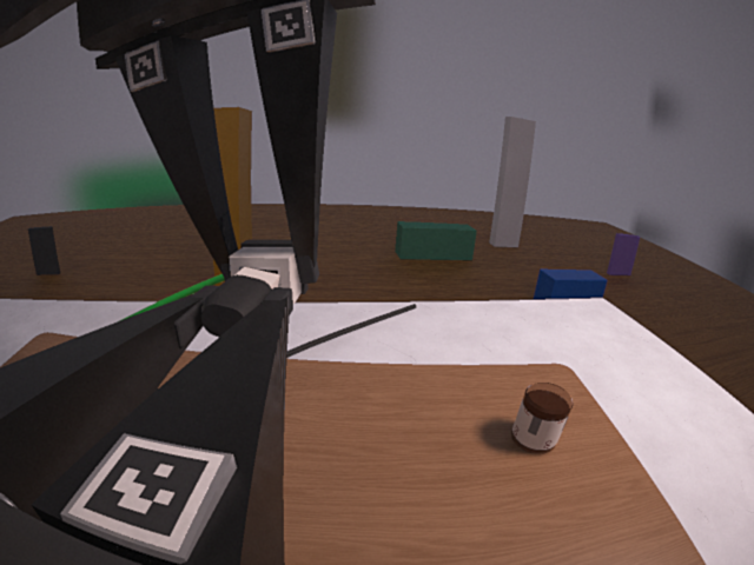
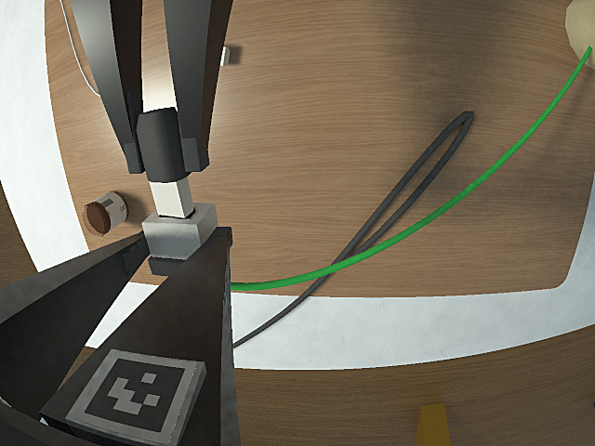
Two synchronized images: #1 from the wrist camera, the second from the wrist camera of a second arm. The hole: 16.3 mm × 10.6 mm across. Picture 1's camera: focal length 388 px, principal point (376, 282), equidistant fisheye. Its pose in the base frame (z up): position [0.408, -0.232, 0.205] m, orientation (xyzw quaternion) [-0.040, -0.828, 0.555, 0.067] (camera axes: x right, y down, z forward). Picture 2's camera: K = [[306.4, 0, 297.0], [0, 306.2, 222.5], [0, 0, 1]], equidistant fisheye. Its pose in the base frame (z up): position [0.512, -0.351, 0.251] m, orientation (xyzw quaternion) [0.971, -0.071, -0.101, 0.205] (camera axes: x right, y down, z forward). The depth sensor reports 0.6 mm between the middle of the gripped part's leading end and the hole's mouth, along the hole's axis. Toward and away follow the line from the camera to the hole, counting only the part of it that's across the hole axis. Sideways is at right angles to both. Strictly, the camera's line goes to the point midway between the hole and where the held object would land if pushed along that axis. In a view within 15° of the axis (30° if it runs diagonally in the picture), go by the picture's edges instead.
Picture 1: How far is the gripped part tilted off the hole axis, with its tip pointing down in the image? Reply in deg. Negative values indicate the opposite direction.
2
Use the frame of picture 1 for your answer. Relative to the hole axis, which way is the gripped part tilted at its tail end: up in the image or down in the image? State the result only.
Up
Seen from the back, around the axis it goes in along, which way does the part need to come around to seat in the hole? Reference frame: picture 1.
Counterclockwise
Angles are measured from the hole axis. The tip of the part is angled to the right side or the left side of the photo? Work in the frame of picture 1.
It is angled to the left side.
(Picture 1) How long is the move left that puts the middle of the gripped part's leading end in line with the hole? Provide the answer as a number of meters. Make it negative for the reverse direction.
0.0002
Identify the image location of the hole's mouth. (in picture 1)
(260, 281)
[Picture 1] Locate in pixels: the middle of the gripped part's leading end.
(260, 281)
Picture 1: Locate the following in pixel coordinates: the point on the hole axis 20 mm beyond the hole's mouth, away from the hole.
(244, 298)
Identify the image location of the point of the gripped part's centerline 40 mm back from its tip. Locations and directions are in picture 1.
(228, 316)
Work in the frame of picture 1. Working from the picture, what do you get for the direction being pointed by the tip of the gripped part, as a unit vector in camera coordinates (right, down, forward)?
[-0.01, -0.29, 0.96]
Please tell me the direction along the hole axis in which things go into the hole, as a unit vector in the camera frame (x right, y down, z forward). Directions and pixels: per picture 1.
[0.03, -0.32, 0.95]
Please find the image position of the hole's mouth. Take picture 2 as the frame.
(178, 212)
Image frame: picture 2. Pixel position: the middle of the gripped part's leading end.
(178, 211)
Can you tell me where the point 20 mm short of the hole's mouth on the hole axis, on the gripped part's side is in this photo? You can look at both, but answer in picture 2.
(170, 169)
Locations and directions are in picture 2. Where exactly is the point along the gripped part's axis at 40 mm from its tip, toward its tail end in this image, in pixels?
(158, 122)
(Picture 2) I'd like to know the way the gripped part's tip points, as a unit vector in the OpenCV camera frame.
[0.06, 0.87, 0.49]
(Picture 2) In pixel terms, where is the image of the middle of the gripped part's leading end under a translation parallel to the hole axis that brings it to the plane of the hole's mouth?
(178, 212)
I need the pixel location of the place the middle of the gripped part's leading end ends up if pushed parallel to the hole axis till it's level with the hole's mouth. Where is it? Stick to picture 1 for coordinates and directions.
(260, 281)
